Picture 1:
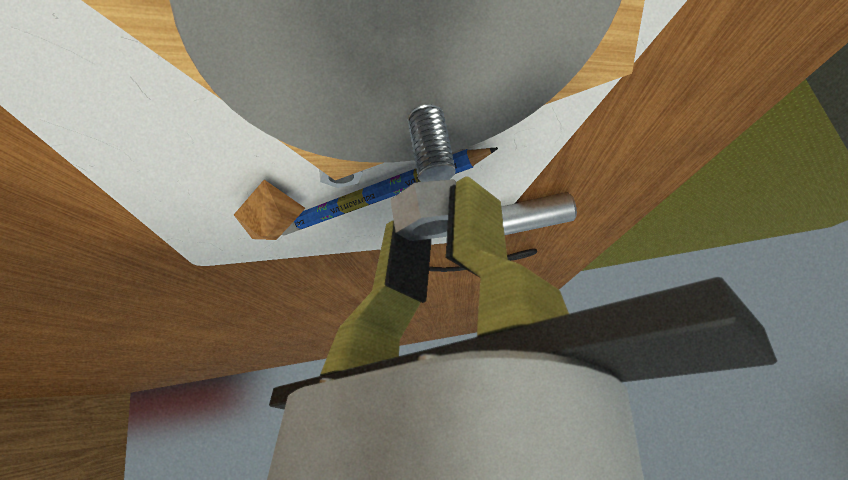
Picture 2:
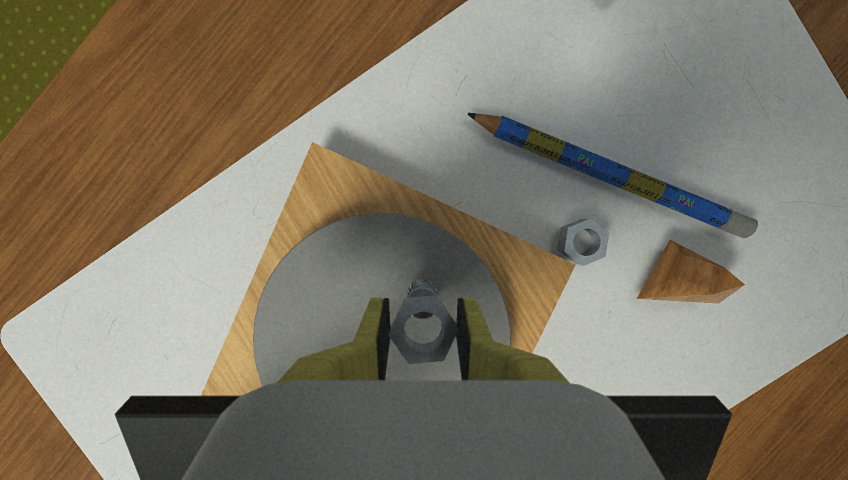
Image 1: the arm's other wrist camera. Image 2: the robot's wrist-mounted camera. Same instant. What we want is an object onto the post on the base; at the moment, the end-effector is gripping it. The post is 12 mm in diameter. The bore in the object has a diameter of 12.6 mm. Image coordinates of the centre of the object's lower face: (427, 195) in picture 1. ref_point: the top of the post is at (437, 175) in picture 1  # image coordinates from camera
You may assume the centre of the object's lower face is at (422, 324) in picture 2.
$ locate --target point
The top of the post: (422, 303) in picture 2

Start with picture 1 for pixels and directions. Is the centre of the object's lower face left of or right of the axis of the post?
Left

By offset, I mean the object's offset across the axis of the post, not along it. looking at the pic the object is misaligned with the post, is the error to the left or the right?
to the left

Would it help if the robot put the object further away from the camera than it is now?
Yes

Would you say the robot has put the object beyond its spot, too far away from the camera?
No

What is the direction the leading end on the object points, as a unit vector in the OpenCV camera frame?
[-0.18, -0.95, 0.27]

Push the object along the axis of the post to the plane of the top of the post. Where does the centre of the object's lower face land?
(423, 171)

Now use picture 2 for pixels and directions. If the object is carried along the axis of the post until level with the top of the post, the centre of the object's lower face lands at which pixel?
(423, 319)

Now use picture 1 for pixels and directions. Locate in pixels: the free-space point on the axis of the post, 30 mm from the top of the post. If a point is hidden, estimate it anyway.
(455, 269)

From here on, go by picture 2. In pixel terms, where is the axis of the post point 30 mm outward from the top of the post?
(422, 326)

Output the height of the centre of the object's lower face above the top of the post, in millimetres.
8 mm

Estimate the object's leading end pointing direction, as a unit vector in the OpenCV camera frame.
[-0.02, -0.01, 1.00]

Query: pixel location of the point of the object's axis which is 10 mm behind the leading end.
(423, 331)
